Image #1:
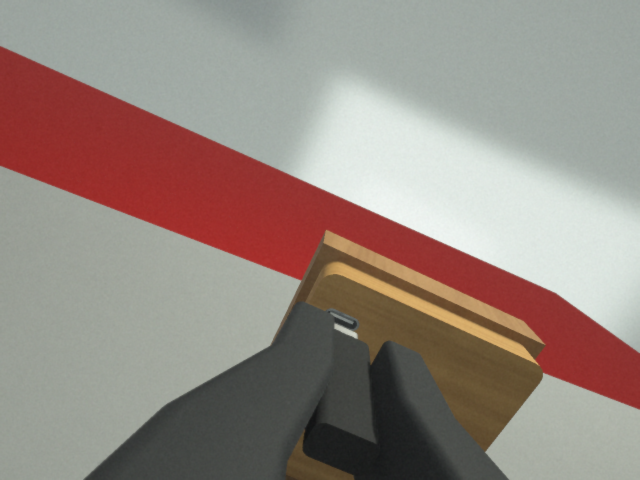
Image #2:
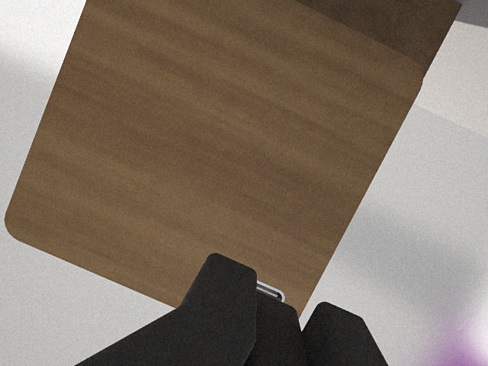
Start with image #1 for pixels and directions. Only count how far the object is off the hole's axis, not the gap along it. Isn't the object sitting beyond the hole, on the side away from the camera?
Yes
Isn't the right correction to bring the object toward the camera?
Yes
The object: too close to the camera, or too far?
Too far
